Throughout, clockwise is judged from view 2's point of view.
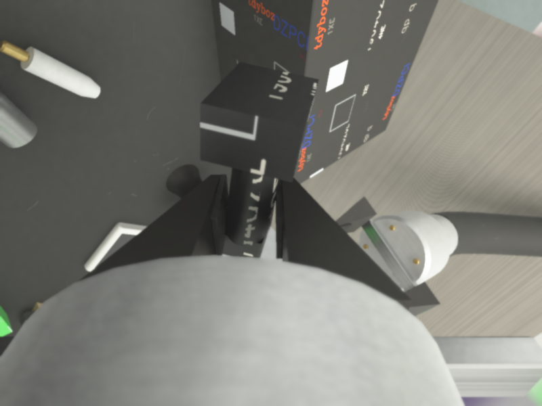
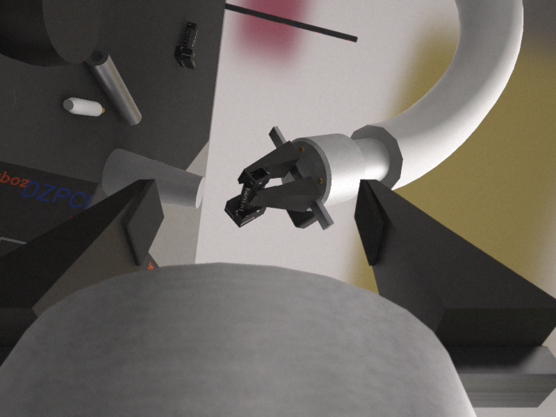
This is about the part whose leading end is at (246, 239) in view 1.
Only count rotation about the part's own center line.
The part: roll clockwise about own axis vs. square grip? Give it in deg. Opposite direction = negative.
-11.9
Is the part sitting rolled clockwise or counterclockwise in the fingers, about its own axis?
counterclockwise
